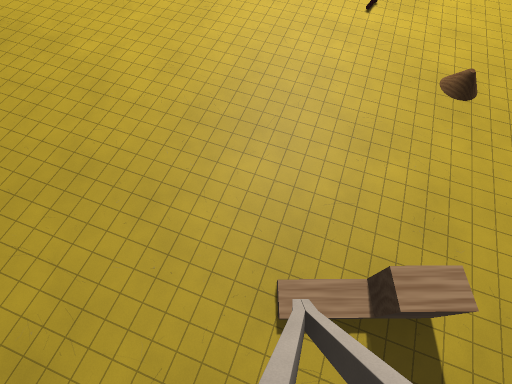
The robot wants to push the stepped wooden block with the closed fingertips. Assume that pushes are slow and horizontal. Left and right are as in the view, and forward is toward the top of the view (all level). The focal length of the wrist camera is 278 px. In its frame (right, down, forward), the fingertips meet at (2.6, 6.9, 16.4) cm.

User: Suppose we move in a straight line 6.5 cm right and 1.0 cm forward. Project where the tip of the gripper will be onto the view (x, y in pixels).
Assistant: (405, 290)

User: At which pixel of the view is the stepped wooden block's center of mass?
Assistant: (390, 295)

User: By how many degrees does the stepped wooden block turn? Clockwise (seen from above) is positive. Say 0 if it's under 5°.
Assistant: 0

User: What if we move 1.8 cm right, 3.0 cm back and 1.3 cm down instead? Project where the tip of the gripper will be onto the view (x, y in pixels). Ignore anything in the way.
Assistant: (332, 366)
